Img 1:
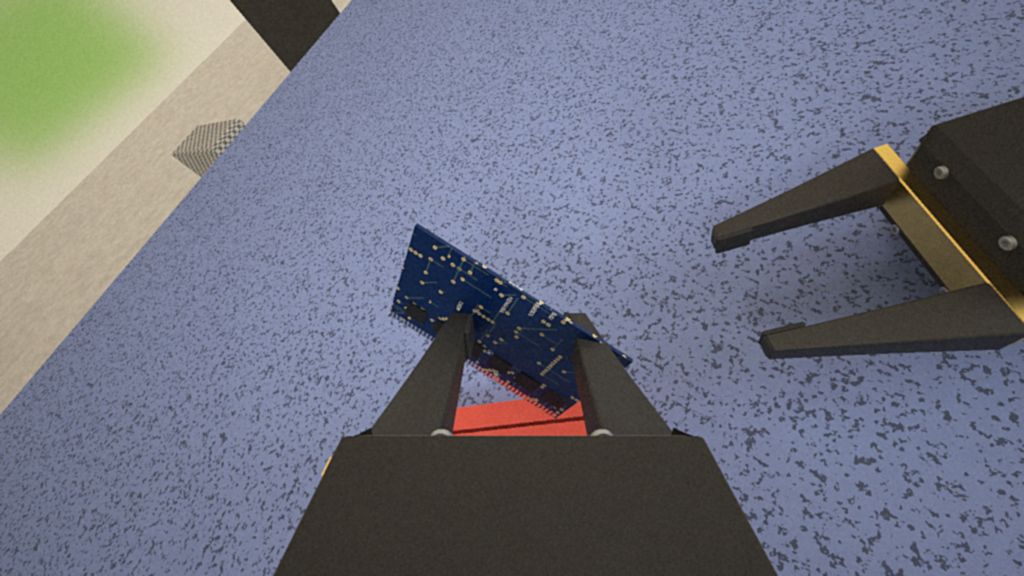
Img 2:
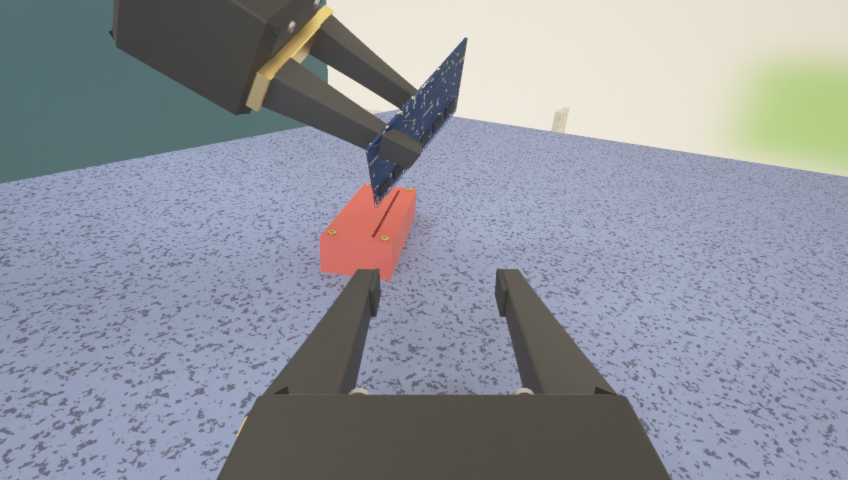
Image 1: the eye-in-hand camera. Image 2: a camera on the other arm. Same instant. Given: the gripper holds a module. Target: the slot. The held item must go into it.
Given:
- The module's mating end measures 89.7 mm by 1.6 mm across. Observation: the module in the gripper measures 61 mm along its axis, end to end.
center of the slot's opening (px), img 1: (504, 426)
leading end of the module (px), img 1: (473, 365)
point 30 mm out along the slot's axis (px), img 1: (479, 410)
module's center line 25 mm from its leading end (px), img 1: (491, 340)
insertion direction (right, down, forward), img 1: [0.35, 0.52, 0.78]
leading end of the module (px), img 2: (417, 156)
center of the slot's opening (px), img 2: (387, 210)
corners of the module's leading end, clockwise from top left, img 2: (452, 112), (454, 113), (379, 205), (376, 204)
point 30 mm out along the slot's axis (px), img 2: (389, 167)
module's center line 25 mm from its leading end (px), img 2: (418, 132)
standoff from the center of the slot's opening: 39.4 mm
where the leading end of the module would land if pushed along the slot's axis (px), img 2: (413, 213)
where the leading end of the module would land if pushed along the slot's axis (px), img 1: (504, 392)
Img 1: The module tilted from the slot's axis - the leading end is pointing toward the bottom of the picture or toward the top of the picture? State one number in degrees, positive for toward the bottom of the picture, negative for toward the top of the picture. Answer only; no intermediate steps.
4
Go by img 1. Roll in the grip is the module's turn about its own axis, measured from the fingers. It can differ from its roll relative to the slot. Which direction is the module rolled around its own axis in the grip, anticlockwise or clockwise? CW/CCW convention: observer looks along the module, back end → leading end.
clockwise
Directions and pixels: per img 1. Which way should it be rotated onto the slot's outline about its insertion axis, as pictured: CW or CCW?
CCW
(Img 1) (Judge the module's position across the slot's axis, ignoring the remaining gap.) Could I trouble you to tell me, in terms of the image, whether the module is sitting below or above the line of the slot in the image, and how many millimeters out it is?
Above, 18.1 mm
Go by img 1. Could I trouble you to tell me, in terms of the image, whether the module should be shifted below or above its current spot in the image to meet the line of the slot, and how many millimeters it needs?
Below, 18.1 mm
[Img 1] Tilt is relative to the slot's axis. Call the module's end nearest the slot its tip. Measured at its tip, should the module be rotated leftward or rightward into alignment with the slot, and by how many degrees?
Rightward, 42°
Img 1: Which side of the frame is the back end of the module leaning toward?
Right
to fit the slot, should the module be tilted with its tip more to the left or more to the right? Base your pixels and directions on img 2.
left
